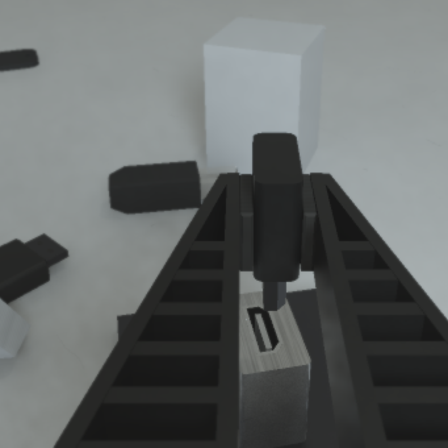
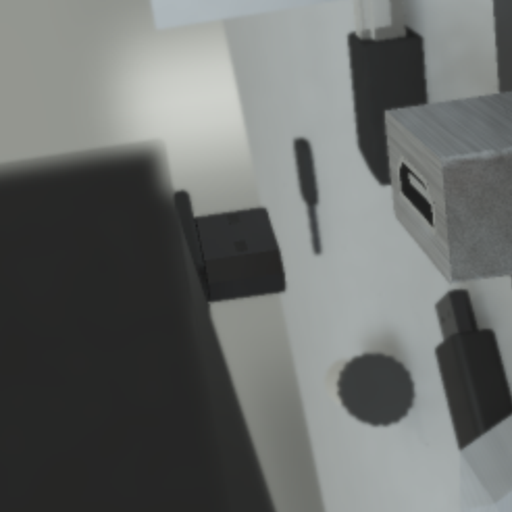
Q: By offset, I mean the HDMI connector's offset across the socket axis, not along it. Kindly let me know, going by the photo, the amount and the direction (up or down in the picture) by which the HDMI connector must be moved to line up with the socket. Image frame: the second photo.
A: Up, 3.8 mm
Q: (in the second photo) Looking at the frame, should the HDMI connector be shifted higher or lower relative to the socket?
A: Higher
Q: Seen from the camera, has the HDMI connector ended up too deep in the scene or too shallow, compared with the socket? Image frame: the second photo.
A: Too shallow
